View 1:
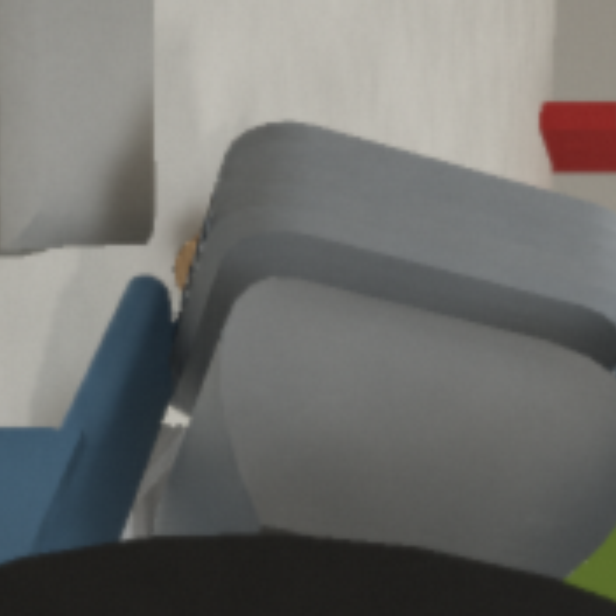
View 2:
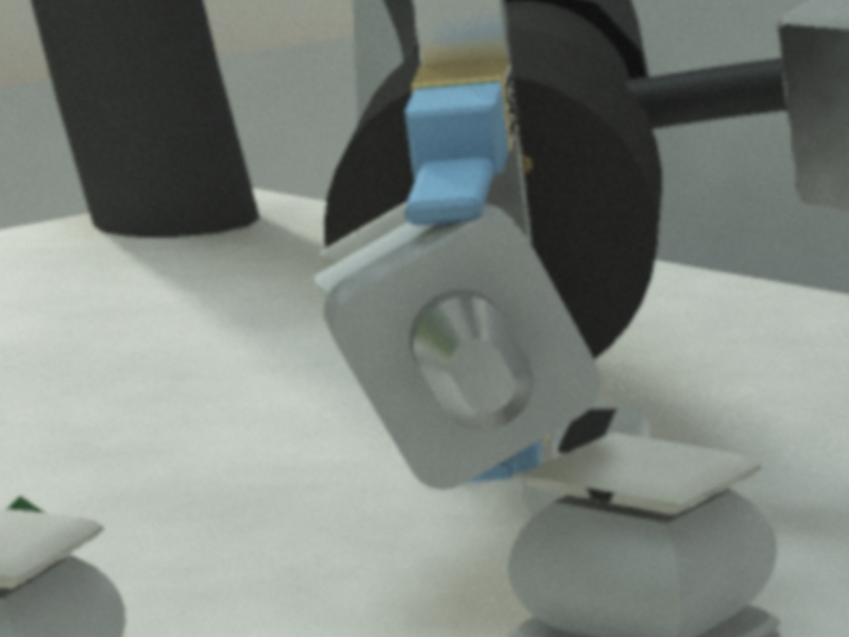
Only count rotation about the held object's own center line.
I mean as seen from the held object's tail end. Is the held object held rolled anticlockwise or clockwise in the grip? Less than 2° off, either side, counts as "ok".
Clockwise

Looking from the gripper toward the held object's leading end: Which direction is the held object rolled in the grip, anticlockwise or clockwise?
Clockwise

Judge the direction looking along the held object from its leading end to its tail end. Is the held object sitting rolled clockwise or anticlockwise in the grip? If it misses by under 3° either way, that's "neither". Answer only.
Anticlockwise

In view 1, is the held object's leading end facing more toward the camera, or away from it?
Away
